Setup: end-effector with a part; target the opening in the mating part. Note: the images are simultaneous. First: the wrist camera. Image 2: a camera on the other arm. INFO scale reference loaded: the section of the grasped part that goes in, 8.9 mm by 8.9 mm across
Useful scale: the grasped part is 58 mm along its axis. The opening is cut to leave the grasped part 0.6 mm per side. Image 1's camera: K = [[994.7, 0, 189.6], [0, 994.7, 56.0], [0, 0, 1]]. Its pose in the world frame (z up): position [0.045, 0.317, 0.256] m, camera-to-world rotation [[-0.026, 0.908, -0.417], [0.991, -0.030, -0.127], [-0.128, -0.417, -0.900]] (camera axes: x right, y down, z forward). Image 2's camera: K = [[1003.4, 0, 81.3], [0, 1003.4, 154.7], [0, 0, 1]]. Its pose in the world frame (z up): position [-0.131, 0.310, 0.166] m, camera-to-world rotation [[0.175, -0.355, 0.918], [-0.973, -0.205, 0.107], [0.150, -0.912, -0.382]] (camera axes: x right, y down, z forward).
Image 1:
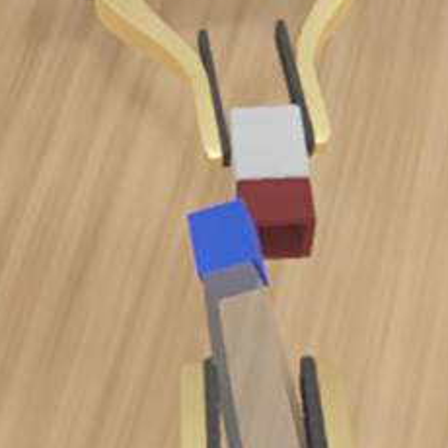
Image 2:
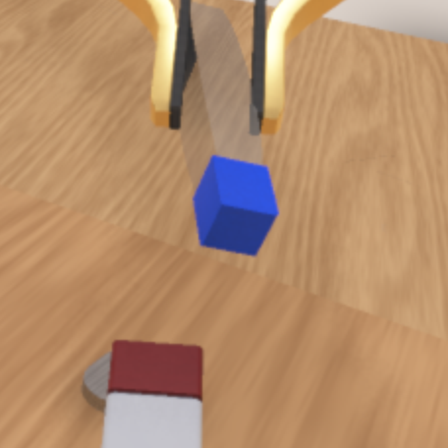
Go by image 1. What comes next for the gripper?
Tilt the part's tail end 7° left, pivoting on its tip. Twist it 16° clockwise, as seen from its tail end. Move the part 8.9 mm right and 22.8 mm away from the camera. Then slide it straight in.
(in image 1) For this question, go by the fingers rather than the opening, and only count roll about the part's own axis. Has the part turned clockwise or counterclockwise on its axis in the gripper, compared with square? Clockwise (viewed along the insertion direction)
Counterclockwise
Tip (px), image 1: (220, 219)
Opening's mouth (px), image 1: (276, 240)
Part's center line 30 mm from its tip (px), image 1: (260, 403)
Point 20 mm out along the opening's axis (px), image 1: (288, 344)
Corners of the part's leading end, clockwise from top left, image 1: (187, 213), (240, 197), (253, 224), (202, 239)
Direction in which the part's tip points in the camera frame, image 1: [-0.16, -0.73, 0.66]
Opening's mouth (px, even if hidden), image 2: (156, 372)
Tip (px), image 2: (239, 231)
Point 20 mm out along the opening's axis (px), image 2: (161, 278)
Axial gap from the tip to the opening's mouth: 9.1 mm
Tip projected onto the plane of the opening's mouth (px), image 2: (240, 275)
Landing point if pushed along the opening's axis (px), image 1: (217, 171)
